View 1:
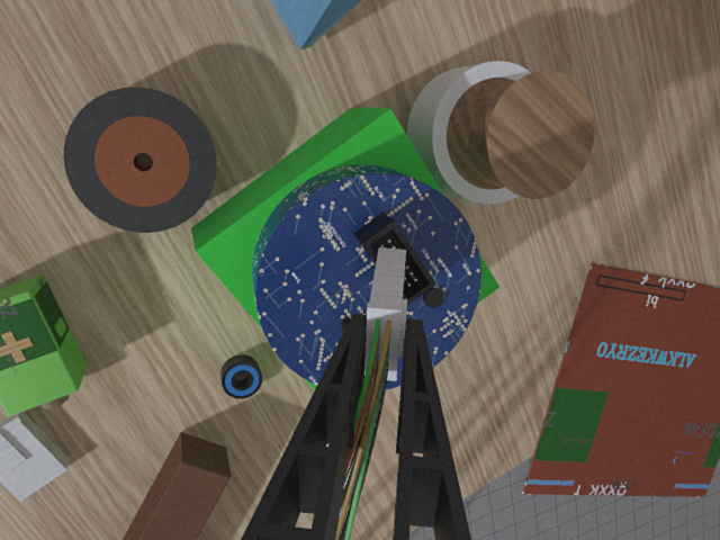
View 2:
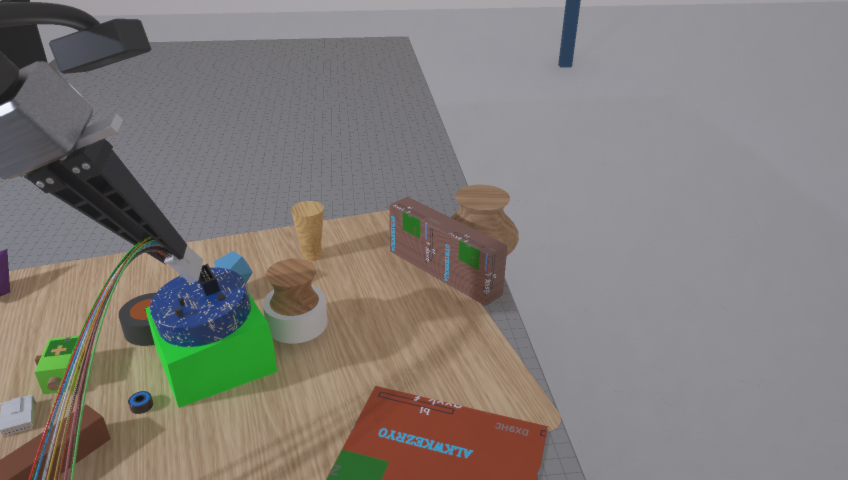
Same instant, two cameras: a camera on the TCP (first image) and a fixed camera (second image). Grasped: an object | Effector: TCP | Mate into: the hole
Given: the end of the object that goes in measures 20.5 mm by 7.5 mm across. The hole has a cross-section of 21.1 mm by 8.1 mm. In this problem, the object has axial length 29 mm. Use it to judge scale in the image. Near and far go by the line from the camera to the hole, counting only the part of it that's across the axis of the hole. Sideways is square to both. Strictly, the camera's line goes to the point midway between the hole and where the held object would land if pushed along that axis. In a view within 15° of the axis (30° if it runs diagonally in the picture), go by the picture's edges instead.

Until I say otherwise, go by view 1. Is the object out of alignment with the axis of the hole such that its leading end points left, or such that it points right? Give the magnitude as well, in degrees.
19 degrees right
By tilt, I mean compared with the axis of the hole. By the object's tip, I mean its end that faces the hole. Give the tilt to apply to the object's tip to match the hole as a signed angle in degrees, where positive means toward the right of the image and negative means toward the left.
-19°
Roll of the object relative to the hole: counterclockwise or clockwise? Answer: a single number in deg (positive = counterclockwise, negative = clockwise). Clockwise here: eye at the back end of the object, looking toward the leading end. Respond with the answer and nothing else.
-35
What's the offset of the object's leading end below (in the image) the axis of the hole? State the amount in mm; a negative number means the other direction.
+2.8
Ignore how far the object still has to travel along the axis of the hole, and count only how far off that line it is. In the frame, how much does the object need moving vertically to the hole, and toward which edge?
2.8 mm, toward the top edge
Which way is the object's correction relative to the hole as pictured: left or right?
Right
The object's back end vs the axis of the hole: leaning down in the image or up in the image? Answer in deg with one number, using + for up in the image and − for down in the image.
-15
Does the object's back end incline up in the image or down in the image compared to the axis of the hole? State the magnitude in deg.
15 degrees down
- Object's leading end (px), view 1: (390,279)
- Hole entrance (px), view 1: (400,265)
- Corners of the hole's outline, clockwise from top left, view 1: (370,245), (393,228), (430,283), (408,299)
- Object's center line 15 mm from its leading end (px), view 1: (386,310)
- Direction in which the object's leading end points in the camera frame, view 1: [0.11, -0.53, 0.84]
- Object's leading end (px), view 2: (197,271)
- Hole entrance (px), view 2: (204,273)
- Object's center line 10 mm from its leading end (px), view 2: (188,264)
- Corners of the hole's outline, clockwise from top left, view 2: (196,268), (206,264), (213,277), (203,281)
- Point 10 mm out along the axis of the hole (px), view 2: (201,263)
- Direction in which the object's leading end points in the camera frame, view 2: [0.41, 0.60, 0.69]
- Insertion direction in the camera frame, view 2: [0.08, 0.82, 0.56]
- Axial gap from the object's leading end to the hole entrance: 3.8 mm
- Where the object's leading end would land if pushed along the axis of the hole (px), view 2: (198,275)
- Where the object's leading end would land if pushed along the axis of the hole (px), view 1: (387,275)
